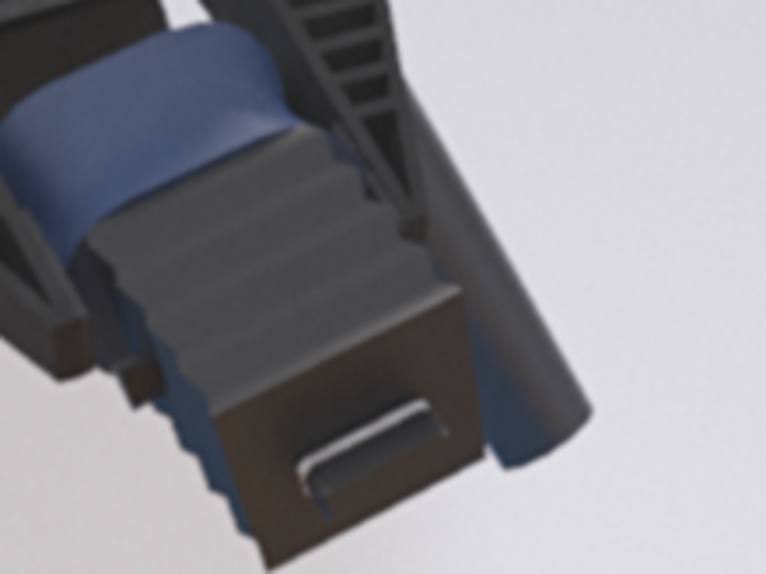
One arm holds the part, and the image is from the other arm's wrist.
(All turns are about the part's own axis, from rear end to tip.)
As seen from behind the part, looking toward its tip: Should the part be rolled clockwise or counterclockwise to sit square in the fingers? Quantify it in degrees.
11° counterclockwise

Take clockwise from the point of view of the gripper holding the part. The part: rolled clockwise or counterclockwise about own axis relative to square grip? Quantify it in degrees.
11° clockwise

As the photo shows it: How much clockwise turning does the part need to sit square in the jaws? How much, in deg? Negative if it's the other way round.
+11

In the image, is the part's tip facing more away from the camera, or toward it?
toward

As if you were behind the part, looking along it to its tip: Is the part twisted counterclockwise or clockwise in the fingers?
clockwise
